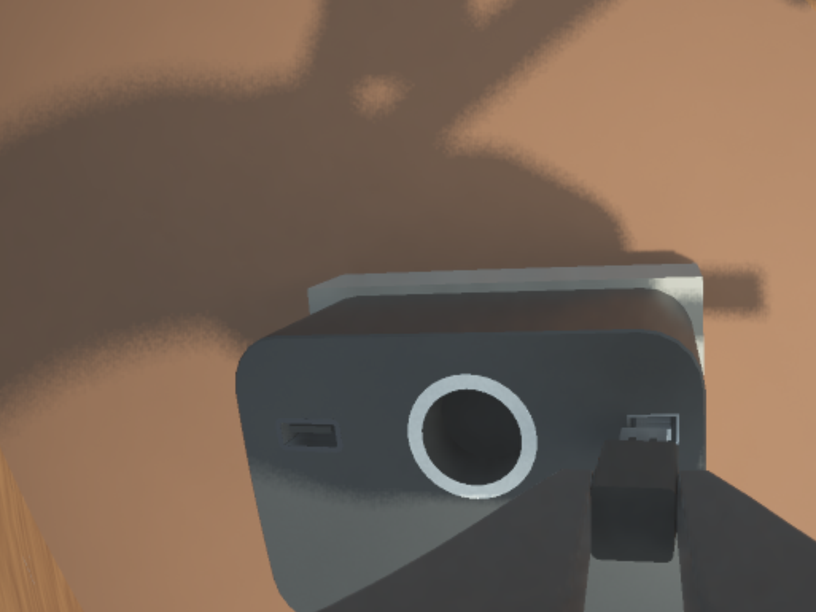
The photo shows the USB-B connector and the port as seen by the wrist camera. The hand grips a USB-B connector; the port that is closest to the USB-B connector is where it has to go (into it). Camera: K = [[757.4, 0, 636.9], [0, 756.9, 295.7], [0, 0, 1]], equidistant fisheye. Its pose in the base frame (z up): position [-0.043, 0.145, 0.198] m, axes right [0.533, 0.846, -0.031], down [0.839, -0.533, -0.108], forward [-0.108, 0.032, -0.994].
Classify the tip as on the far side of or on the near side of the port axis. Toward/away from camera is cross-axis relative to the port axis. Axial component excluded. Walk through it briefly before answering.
Tip at (644, 446), port at (653, 436)
Gap along the axis ≈ 3.0 mm
Pushed straight in, it lands at (644, 440)
Its miss has a component of 4.2 px to the far side
Scale that way ≈ 5.14 px/mm
Offset = 4.2 / 5.14 = 0.8 mm
=> Far side
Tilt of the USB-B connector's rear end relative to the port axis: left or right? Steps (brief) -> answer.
Tip at (644, 446)
20 mm back along its center line: (636, 495)
If it were straight, that would be at (642, 494)
The difference has a component of 5.4 px left
At about 6.57 px/mm, that's 5.4 / 6.57 = 0.8 mm
Its rear end leans asin(0.8 / 20) = 2° that way, so its tip points right
=> Left
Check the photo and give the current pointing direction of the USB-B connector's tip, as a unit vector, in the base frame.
[-0.23, 0.18, -0.96]
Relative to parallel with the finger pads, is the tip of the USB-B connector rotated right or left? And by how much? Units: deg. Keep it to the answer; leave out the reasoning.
Right, 4°
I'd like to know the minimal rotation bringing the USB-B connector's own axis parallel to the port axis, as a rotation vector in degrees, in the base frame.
[-2, 1, 1]
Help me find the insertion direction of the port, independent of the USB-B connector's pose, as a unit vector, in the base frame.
[-0.24, 0.14, -0.96]
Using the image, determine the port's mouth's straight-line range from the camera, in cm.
13.7 cm
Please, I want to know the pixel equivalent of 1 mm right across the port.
5.5
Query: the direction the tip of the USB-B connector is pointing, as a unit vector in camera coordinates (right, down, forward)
[0.06, -0.18, 0.98]
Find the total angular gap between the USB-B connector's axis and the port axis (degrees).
2°
